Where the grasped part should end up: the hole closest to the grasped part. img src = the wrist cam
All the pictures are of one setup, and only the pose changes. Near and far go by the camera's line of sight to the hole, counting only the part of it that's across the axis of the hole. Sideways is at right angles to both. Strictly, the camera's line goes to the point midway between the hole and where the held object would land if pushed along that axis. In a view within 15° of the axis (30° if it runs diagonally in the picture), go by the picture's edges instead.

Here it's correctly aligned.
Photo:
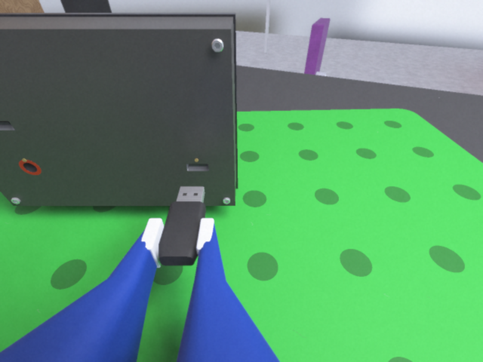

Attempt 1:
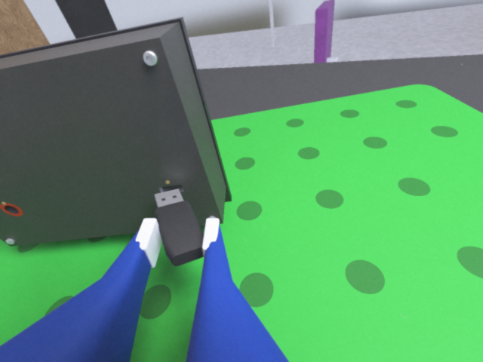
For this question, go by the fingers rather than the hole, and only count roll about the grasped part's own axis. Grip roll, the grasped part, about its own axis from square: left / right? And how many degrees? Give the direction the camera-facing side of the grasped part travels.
4° right
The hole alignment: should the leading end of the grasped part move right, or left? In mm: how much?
1.3 mm right
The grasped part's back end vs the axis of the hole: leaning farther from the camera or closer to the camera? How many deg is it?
13° closer

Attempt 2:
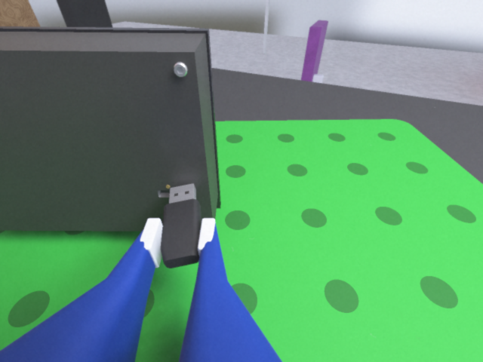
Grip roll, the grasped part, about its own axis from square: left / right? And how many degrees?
7° left
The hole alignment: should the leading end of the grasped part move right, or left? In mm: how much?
5.4 mm left

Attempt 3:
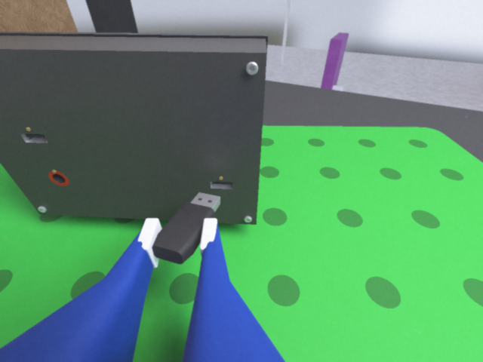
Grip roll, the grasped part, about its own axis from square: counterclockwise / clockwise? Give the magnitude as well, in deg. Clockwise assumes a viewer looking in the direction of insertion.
2° clockwise
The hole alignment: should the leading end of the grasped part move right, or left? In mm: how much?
4.7 mm right
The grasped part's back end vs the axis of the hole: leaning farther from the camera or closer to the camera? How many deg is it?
5° closer

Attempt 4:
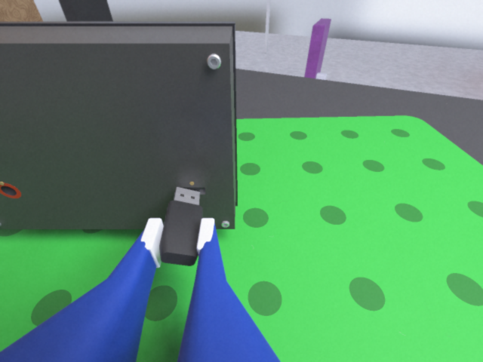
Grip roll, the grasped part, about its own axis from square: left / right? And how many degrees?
21° right
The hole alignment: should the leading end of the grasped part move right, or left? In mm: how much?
2.7 mm right
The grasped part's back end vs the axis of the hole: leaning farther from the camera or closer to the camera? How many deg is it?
6° closer

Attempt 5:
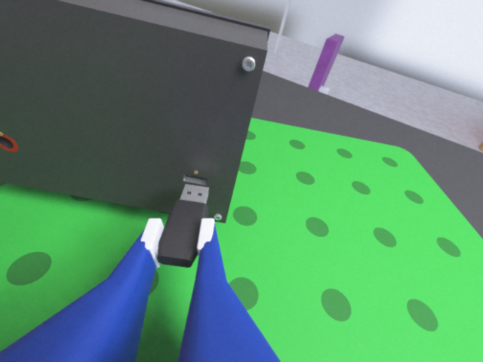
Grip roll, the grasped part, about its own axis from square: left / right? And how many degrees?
8° right
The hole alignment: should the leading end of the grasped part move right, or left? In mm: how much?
2.2 mm left
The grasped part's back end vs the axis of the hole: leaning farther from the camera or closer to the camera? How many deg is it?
1° farther

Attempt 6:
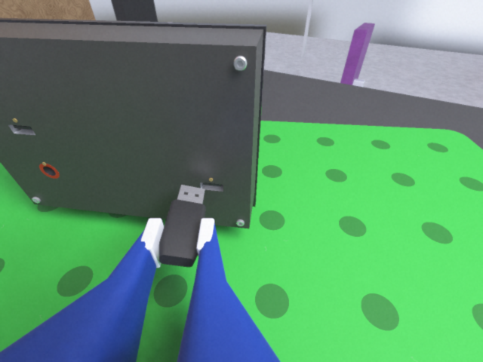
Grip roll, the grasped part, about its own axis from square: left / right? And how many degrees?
15° right
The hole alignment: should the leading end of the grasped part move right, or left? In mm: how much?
8.7 mm right

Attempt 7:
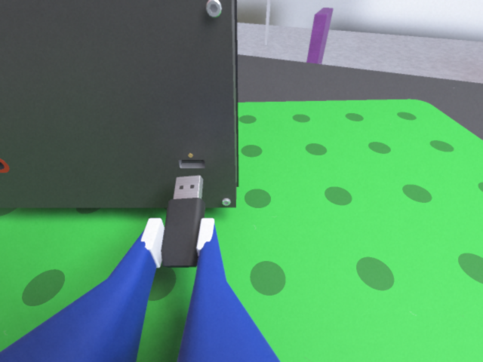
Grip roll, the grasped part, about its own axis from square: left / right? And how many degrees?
11° left
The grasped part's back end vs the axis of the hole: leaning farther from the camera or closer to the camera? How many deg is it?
20° farther
